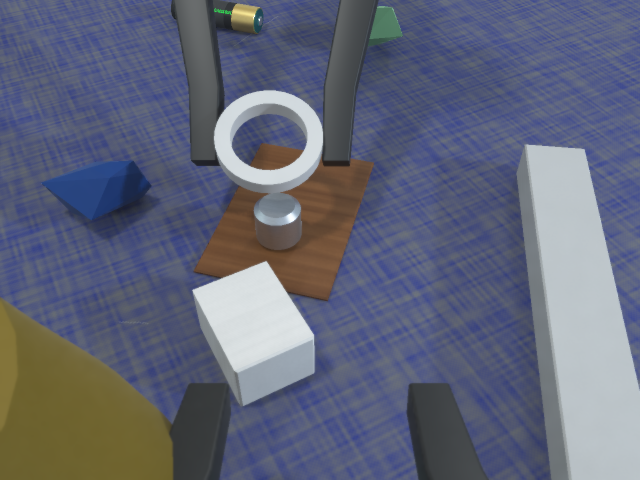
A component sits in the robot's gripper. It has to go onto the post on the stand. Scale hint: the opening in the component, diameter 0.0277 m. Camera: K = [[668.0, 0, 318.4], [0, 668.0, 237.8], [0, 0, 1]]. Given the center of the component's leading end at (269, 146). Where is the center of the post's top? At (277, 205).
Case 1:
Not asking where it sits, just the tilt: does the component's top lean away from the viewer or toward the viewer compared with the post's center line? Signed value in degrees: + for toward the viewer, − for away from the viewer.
+21

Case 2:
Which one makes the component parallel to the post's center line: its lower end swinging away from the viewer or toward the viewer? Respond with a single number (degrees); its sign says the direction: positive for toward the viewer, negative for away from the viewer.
+21

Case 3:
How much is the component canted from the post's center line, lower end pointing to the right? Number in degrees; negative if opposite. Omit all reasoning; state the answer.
0

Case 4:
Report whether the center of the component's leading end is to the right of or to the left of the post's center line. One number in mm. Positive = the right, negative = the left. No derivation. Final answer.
-1.2

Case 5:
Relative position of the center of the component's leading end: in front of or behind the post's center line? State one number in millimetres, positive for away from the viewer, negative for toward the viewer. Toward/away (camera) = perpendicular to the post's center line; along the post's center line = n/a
+14.5

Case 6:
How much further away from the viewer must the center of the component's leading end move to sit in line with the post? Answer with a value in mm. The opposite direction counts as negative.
-14.5
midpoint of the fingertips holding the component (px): (271, 163)
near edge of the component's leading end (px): (272, 193)
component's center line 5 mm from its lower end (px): (269, 139)
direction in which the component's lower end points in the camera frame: [-0.03, 0.39, 0.92]
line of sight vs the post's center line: 46°
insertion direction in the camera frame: [0.00, 0.69, 0.73]
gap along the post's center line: 16.1 mm
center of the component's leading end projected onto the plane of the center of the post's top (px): (271, 179)
